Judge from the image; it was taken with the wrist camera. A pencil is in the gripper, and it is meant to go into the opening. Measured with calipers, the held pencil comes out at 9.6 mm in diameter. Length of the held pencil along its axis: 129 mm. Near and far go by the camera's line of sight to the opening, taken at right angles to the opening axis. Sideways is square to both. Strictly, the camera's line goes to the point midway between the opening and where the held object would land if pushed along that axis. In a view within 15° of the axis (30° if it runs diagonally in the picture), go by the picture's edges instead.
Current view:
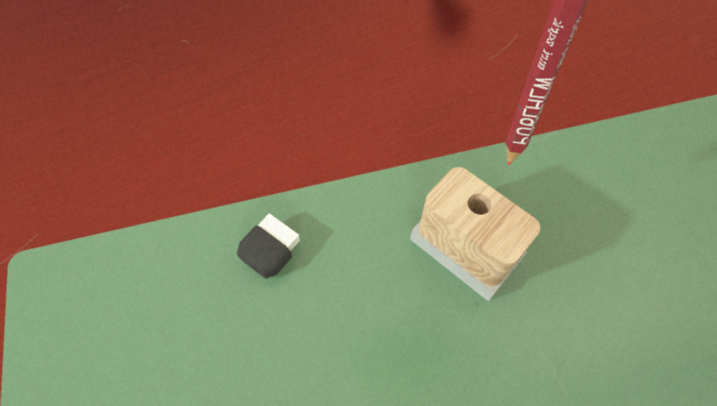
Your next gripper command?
Tilt the pencil's back end 3° right, pivoting on its bottom. Shift the pencil 4.6 mm left. Then push it straight in.
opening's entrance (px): [479, 204]
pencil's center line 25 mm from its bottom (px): [520, 132]
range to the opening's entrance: 28.5 cm
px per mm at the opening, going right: 1.9
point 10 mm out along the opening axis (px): [483, 195]
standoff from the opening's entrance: 44.1 mm
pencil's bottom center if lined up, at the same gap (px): [499, 160]
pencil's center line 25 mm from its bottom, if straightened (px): [524, 132]
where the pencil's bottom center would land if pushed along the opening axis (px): [487, 207]
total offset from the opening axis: 4.6 mm
